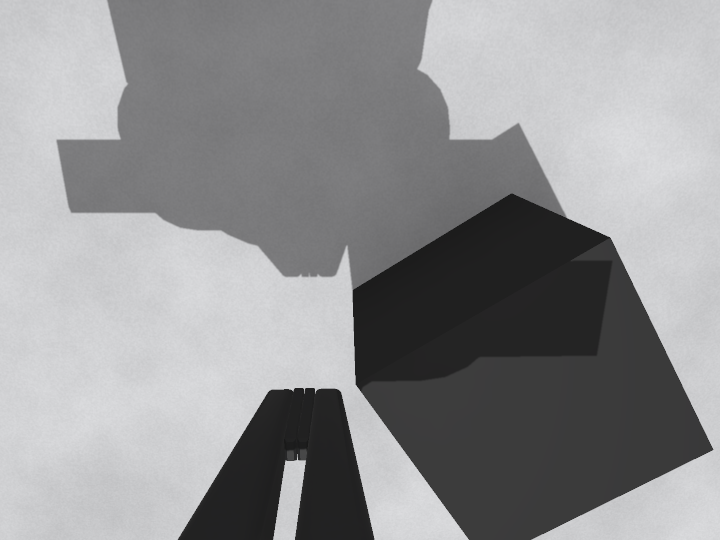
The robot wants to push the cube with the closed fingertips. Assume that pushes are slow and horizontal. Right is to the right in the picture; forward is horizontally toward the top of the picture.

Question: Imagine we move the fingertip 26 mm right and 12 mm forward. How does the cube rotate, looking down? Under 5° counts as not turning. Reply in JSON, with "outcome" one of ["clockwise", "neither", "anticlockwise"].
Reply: {"outcome": "clockwise"}
